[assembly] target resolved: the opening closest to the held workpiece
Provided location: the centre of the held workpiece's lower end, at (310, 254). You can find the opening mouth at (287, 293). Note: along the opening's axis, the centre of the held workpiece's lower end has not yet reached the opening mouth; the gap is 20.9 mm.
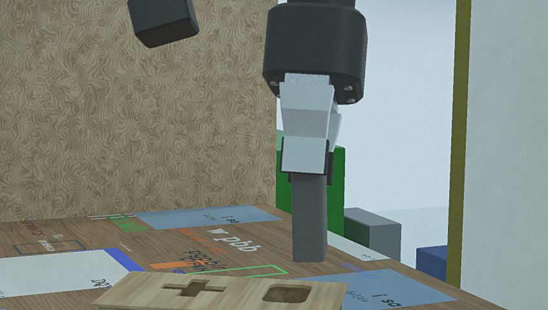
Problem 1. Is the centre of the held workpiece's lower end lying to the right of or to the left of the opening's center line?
right
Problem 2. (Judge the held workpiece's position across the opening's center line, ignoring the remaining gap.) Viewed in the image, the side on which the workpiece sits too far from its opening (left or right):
Right
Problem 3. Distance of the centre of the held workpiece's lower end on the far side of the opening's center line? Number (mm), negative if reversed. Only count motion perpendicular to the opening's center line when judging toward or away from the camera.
9
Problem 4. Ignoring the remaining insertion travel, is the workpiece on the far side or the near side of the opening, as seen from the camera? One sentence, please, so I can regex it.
It is on the far side.
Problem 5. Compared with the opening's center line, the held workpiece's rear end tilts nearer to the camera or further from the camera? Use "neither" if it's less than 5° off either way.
neither
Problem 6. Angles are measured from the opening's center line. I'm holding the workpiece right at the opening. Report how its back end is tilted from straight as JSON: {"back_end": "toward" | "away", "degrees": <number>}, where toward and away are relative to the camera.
{"back_end": "toward", "degrees": 2}
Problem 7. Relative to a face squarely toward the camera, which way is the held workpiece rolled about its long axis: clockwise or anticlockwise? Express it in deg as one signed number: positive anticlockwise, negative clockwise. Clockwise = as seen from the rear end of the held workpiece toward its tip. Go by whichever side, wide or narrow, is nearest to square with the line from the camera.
-6
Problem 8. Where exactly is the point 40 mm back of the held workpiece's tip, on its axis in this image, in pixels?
(309, 187)
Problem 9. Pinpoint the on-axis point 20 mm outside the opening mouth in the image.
(287, 259)
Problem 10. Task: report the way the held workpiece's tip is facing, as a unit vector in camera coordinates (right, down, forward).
[0.02, 0.98, 0.18]
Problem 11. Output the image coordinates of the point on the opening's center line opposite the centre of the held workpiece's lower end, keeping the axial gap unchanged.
(287, 257)
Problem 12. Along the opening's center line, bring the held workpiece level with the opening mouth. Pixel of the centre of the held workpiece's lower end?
(309, 289)
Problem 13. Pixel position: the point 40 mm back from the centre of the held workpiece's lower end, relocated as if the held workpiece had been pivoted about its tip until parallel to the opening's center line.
(311, 187)
